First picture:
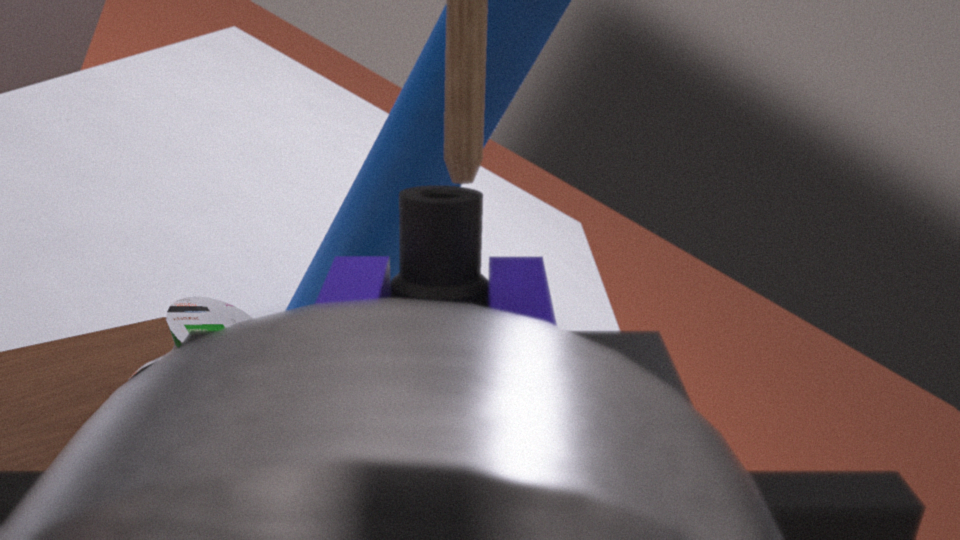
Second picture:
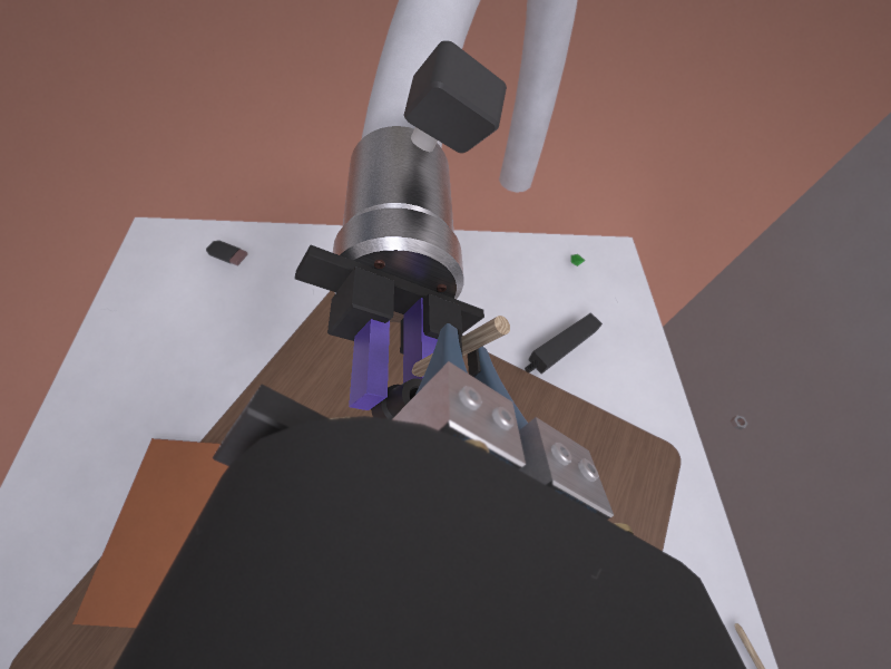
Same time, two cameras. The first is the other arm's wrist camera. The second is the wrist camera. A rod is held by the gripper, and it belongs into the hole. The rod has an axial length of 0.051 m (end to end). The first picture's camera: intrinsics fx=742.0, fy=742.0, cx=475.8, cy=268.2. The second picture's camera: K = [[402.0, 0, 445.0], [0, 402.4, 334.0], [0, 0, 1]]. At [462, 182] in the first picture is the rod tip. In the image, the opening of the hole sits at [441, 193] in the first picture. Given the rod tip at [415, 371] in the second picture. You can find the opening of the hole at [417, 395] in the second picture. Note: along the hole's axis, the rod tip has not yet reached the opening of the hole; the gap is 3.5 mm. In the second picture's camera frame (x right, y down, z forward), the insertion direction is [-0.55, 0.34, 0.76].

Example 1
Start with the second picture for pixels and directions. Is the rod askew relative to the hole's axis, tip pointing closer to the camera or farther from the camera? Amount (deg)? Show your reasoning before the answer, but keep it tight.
Tip at [415, 371]
50 mm back along its center line: [500, 326]
If it were straight, that would be at [500, 324]
The difference has a component of 1.0 px closer to the camera
At about 2.37 px/mm, that's 1.0 / 2.37 = 0.4 mm
Its tail end leans asin(0.4 / 50) = 0° that way
=> 0°
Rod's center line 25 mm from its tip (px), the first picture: [466, 6]
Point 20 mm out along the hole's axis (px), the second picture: [446, 382]
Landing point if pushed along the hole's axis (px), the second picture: [411, 374]
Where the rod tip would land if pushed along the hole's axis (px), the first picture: [462, 204]
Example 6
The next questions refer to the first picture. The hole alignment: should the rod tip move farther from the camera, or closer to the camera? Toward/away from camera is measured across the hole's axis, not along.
Farther
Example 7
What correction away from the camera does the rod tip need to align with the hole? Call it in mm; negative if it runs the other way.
8.1
